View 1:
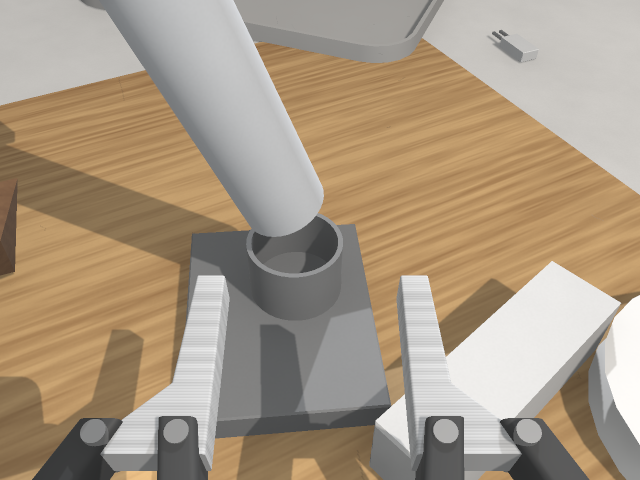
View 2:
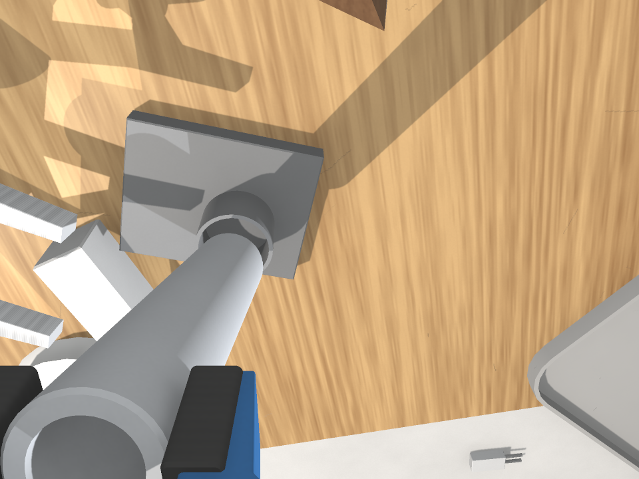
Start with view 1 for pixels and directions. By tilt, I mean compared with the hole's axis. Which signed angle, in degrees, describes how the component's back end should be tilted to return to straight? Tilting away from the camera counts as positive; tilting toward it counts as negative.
+8°

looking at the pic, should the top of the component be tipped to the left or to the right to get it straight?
right

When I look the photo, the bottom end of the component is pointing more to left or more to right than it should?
right

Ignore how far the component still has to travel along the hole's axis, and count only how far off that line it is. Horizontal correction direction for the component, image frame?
right

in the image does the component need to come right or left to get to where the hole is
right
